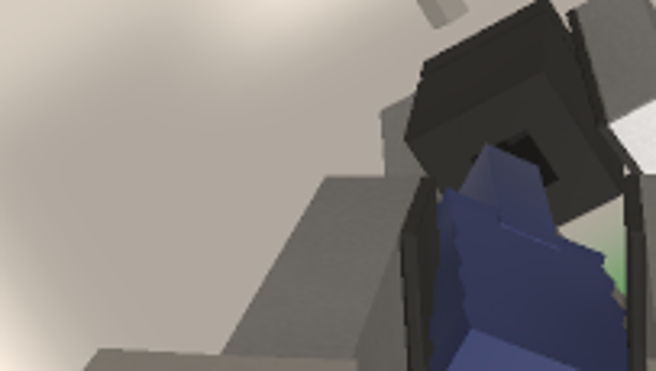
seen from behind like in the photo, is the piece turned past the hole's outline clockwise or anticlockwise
anticlockwise
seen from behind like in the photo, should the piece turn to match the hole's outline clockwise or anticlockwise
clockwise
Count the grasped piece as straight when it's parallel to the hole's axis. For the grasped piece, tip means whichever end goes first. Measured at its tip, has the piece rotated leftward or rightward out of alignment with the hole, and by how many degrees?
Leftward, 7°
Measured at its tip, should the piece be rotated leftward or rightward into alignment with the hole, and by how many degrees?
Rightward, 7°
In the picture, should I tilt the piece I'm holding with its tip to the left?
No
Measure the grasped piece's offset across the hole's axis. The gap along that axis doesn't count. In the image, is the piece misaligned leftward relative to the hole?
Yes
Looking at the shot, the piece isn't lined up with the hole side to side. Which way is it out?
Left
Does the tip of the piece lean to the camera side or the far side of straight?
It leans to the far side, by 2°.
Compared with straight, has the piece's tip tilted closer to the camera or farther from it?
Farther from the camera.
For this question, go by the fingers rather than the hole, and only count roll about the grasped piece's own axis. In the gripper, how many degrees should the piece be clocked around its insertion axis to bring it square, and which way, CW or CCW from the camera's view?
30° CCW
